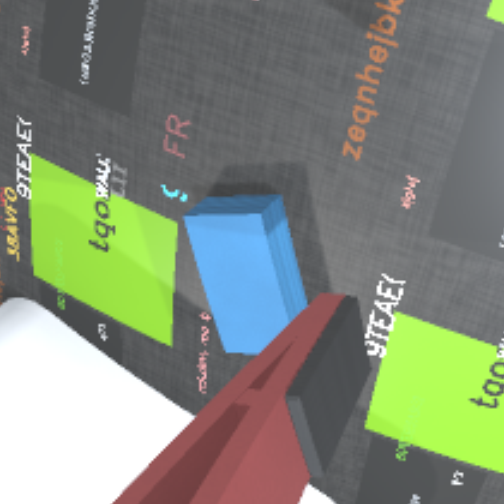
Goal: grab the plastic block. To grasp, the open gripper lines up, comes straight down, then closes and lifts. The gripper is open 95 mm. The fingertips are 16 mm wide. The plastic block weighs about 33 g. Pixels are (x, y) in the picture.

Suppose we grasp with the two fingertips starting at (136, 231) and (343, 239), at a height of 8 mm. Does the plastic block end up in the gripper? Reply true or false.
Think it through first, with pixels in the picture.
Way in: clear.
The fingers overlap it by 9 mm from their tips.
Width at the pads: 35 mm
Once gripped, the pads press on it head-on.
Weight: about 33 g
Center of mass: (250, 276), 17 mm horizontally from the middle of where it's gripped
The pads can hold that.
Answer: true
